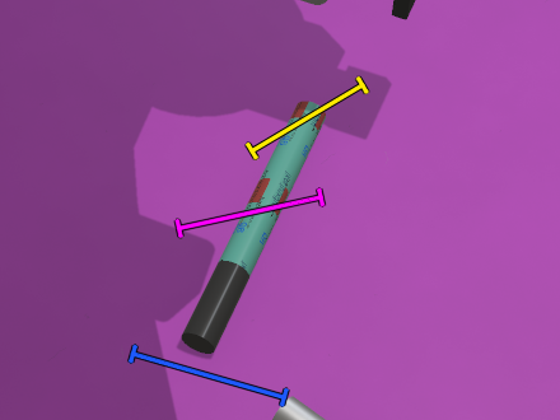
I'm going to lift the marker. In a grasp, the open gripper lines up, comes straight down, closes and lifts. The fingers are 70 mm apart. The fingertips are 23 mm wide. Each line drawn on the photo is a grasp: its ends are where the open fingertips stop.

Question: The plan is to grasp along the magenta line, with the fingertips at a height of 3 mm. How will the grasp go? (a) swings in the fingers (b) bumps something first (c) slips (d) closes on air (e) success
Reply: e
